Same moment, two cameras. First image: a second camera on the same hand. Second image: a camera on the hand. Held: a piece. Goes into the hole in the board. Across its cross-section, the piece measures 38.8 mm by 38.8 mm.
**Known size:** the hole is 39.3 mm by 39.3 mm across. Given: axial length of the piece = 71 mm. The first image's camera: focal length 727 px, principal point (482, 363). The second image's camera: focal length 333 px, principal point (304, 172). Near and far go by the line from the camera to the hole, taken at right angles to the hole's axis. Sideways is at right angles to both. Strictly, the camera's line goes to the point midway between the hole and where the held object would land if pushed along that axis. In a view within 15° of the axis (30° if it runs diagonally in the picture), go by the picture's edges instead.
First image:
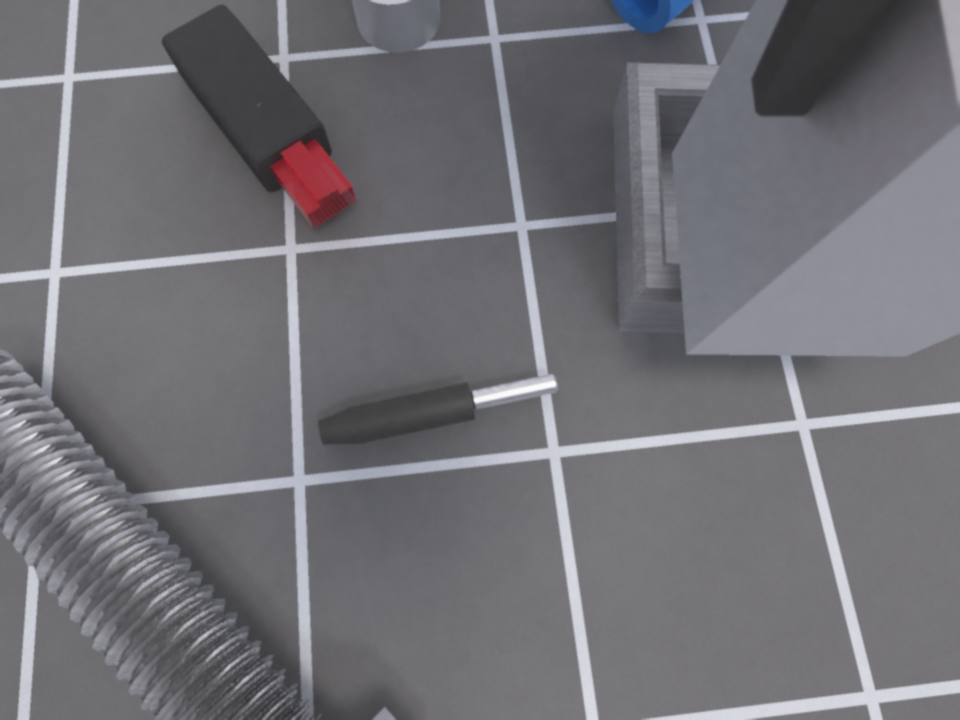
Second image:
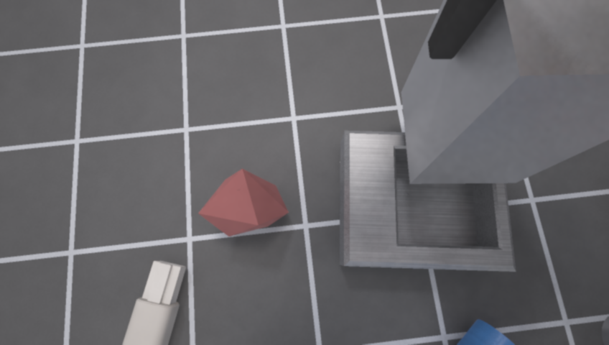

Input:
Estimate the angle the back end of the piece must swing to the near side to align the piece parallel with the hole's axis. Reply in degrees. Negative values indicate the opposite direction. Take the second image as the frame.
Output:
0

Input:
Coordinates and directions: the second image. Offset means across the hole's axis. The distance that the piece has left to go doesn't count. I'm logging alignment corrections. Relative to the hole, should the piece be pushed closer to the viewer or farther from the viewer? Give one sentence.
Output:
It should be pushed closer to the viewer.

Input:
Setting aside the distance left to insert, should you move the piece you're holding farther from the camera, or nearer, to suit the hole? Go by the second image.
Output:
Nearer

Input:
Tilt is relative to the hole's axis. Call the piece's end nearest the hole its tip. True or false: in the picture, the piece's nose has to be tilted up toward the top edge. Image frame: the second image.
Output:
True

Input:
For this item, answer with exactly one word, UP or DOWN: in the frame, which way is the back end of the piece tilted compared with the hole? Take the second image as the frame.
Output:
UP

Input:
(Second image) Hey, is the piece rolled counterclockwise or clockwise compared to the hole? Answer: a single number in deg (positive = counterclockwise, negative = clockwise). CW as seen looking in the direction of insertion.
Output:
2

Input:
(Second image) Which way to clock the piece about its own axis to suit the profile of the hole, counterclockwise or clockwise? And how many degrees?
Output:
2 degrees clockwise

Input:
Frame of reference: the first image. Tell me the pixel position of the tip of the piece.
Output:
(785, 251)

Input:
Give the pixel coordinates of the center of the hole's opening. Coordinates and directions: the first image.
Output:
(760, 175)

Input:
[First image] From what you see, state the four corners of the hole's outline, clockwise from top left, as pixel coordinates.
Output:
(659, 92), (845, 97), (869, 266), (667, 260)

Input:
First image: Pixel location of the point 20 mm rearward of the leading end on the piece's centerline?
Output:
(841, 200)

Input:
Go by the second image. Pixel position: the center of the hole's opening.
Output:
(446, 195)

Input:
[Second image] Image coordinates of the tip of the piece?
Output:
(455, 135)

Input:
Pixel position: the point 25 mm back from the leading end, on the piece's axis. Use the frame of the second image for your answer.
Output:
(486, 103)

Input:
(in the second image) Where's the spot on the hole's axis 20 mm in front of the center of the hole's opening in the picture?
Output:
(470, 185)

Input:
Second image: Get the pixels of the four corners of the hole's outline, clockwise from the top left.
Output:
(395, 147), (490, 150), (500, 247), (399, 243)

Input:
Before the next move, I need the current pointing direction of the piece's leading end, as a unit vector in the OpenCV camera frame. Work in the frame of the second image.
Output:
[0.04, 0.29, 0.96]

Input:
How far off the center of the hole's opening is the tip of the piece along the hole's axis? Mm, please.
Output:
10.2 mm

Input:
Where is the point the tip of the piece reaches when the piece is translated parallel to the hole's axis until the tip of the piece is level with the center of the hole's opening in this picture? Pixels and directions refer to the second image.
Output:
(444, 143)

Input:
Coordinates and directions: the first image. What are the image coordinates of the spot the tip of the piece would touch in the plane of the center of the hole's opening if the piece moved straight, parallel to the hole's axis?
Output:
(764, 275)

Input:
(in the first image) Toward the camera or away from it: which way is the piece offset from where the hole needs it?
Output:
Toward

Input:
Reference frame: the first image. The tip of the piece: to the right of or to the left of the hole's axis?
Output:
right

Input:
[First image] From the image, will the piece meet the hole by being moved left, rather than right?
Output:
Yes

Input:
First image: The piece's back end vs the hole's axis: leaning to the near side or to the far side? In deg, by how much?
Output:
1 degree to the near side

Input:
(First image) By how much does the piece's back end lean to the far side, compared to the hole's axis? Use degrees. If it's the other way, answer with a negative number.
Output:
-1
